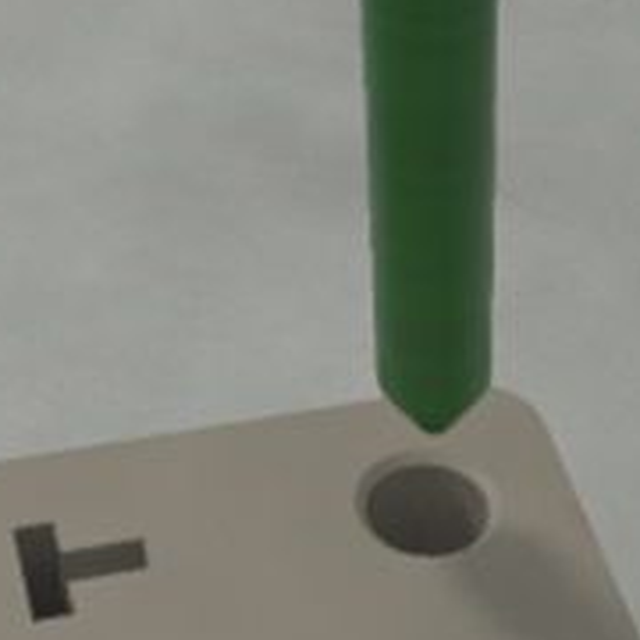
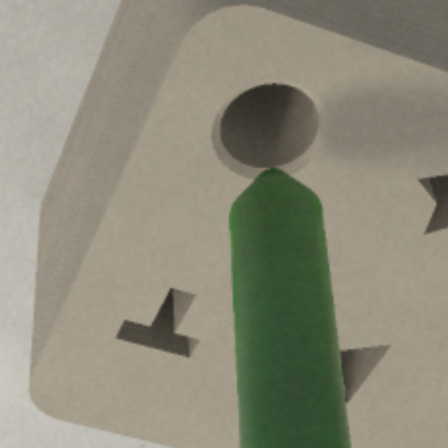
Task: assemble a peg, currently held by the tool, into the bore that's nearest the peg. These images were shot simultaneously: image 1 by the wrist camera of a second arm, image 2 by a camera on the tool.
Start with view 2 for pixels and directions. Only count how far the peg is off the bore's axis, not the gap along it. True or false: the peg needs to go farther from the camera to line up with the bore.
True
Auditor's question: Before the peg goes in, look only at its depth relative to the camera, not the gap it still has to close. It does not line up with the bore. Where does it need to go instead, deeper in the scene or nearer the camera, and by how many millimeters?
Deeper in the scene, 1 mm
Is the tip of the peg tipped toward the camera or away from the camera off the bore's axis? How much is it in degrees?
3° toward
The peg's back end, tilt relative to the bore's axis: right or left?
left
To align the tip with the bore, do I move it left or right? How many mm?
1 mm right
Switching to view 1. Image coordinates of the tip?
(434, 421)
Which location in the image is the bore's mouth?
(428, 502)
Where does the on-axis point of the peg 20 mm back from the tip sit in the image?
(432, 254)
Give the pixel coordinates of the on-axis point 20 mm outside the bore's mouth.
(441, 347)
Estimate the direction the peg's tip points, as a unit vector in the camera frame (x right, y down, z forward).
[0.01, 0.62, 0.78]
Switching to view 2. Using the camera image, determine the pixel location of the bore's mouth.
(270, 132)
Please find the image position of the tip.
(272, 179)
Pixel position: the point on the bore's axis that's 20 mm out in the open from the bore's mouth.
(286, 239)
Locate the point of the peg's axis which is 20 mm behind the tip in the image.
(283, 307)
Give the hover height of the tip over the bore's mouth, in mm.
10
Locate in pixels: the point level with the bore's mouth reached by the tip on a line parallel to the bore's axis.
(264, 128)
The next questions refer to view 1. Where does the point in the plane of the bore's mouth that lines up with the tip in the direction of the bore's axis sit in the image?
(428, 496)
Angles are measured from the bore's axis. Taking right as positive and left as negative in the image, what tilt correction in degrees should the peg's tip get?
-4°
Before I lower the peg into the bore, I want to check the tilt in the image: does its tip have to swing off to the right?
No
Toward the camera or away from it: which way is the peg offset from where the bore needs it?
Away
